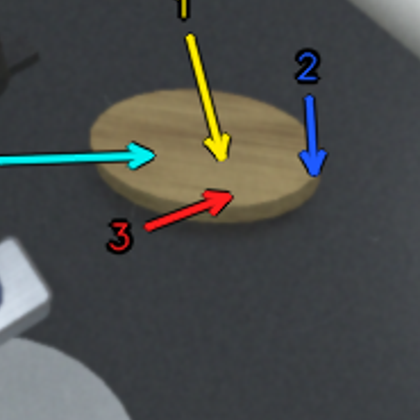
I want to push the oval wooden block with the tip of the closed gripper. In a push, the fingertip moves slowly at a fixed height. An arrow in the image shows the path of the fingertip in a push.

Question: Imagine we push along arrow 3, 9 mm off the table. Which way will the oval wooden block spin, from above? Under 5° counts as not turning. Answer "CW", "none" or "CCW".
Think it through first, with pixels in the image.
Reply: The push goes from (148, 226) to (227, 196).
In the image, it goes mostly right.
The center of mass is at (205, 154).
The push's line passes below the center of mass.
Pushing right, below the center of mass, turns it counterclockwise.
Answer: CCW
